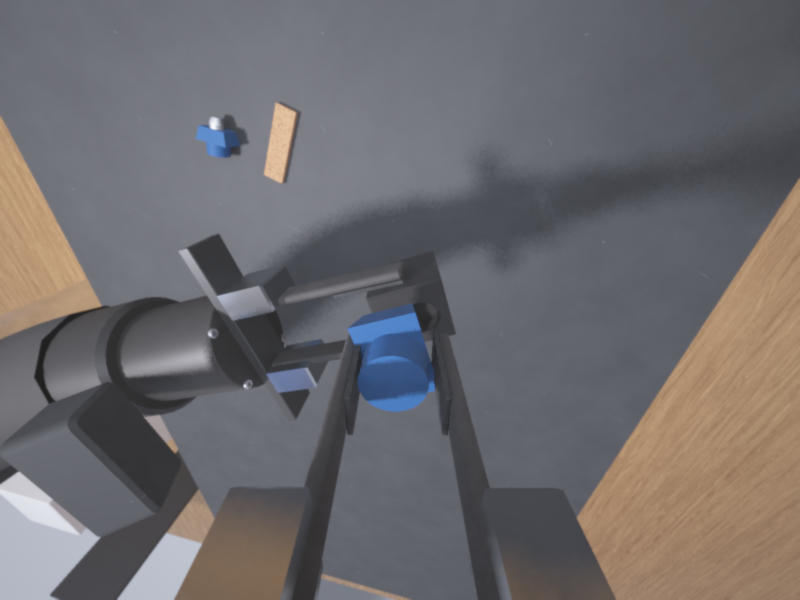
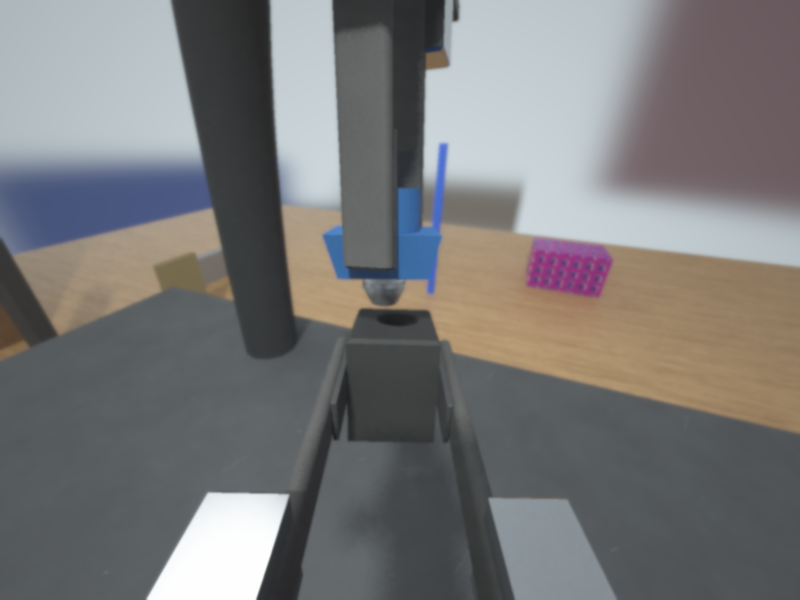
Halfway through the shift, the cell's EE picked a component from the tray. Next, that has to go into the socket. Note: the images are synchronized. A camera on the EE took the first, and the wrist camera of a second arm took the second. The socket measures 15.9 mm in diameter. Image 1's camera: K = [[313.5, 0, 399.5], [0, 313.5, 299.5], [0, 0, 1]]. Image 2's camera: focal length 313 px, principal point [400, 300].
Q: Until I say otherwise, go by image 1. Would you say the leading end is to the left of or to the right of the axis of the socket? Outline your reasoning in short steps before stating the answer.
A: Leading end at [399, 325], socket at [422, 318]
Gap along the axis ≈ 9.3 mm
Pushed straight in, it lands at [399, 314]
Its miss has a component of 22.5 px left
Scale that way ≈ 2.19 px/mm
Offset = 22.5 / 2.19 = 10.3 mm
So: left
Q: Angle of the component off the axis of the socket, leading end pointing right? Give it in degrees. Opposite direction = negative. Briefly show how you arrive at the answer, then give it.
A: Leading end at [399, 325]
30 mm back along its center line: [394, 370]
If it were straight, that would be at [399, 370]
The difference has a component of 5.0 px left
At about 2.9 px/mm, that's 5.0 / 2.9 = 1.7 mm
Its rear end leans asin(1.7 / 30) = 3° that way, so its leading end points right
So: 3
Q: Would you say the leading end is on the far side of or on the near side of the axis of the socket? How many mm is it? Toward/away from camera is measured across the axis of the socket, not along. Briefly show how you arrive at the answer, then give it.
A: Image 1: leading end at [399, 325], socket at [422, 318]
Image 2: leading end at [384, 301], socket at [397, 318]
Let g be the gap along the axis, d the offset away from image 1's camera, and s the offset to the right in image 1
s ≈ -10.3 mm
In image 1 it looks 1.7 mm out along the axis: 0.51 g + 0.86 d + 0.06 s = 1.7
In image 2 it looks 5.5 mm out along the axis: 0.94 g - 0.07 d + 0.33 s = 5.5
Solving: g = 9.3 mm, d = -2.8 mm
So: 2.8 mm to the near side
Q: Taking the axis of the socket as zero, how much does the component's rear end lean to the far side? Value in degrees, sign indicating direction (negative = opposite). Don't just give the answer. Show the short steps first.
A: Leading end at [399, 325]
30 mm back along its center line: [394, 370]
If it were straight, that would be at [399, 370]
The difference has a component of 0.5 px to the near side
At about 2.3 px/mm, that's 0.5 / 2.3 = 0.2 mm
Its rear end leans asin(0.2 / 30) = 0° that way
So: 0
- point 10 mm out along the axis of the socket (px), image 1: [424, 330]
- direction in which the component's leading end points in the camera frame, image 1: [0.06, -0.45, 0.89]
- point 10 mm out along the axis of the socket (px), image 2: [398, 293]
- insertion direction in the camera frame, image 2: [-0.03, 0.96, 0.28]
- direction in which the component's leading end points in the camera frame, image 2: [-0.01, 0.94, 0.33]
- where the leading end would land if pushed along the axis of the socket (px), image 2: [383, 326]
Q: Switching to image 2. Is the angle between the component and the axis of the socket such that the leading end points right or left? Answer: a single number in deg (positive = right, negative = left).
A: 1
